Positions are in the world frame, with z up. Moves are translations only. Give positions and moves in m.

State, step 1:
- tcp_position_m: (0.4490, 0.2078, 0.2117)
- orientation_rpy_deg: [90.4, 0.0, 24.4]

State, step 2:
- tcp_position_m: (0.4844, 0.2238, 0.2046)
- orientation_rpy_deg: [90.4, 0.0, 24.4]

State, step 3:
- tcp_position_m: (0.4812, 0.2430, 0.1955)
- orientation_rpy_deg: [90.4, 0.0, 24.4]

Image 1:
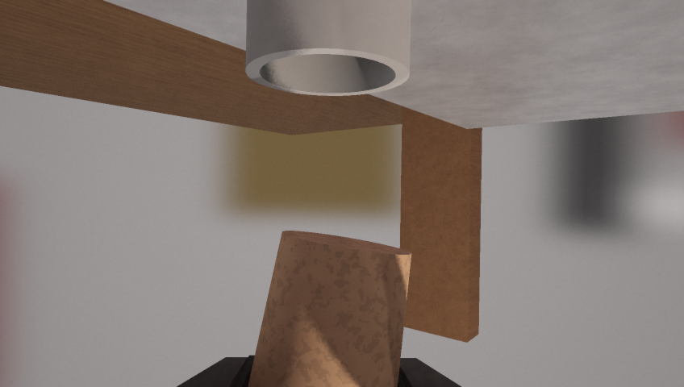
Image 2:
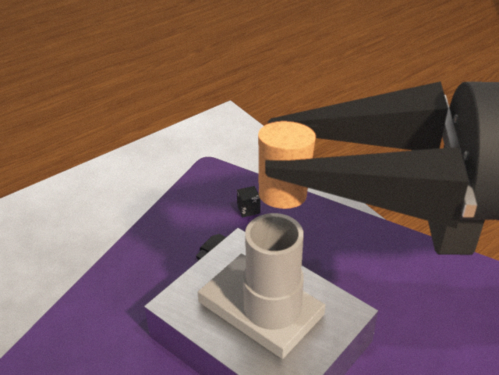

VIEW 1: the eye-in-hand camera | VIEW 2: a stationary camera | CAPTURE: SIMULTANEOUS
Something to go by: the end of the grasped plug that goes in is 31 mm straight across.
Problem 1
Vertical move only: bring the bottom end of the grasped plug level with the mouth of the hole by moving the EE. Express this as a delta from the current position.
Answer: (0.0000, 0.0000, -0.0382)
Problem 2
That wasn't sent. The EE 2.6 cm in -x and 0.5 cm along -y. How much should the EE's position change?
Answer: (-0.0260, -0.0050, 0.0000)
